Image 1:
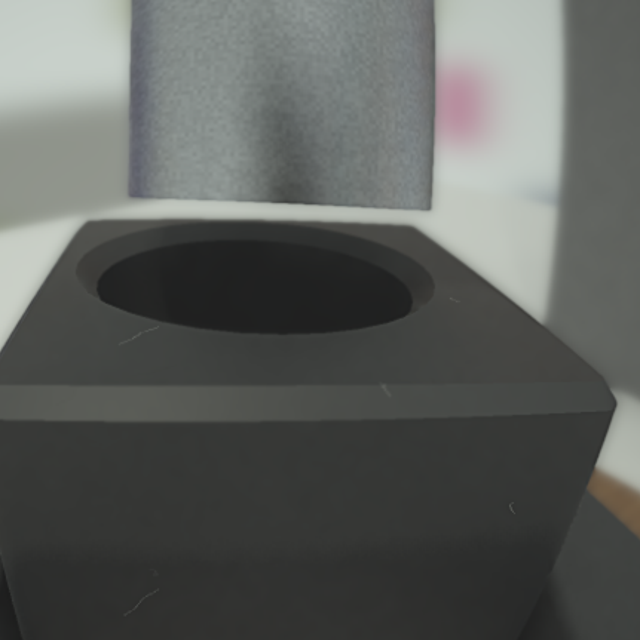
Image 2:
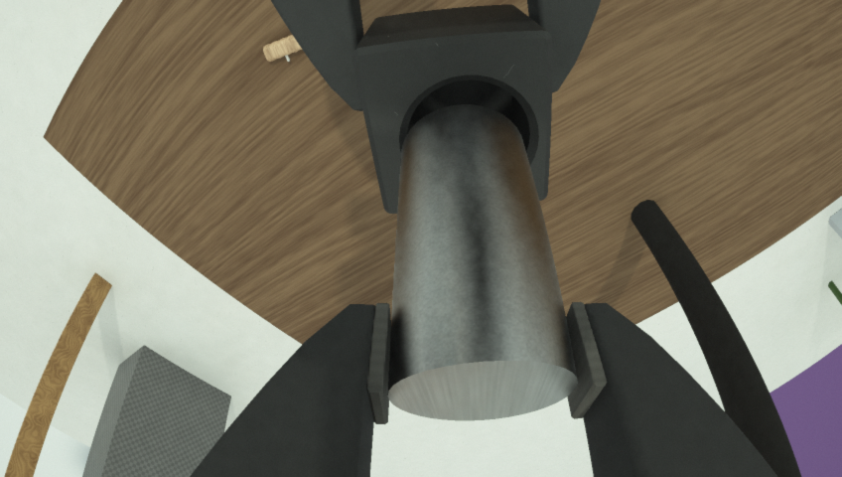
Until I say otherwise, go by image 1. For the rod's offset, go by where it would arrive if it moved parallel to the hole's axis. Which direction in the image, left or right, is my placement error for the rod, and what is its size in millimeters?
Right, 2 mm

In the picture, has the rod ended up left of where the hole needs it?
No

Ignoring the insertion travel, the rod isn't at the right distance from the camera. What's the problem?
It's too far from the camera.

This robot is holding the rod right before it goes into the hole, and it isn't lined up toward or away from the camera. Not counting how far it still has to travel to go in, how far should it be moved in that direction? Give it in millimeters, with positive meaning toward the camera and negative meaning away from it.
+1 mm

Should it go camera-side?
Yes.

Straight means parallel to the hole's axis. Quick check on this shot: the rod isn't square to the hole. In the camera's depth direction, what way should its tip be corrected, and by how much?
Away from the camera, 10.0°

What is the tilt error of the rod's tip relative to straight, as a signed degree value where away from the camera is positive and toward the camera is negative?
-10.0°
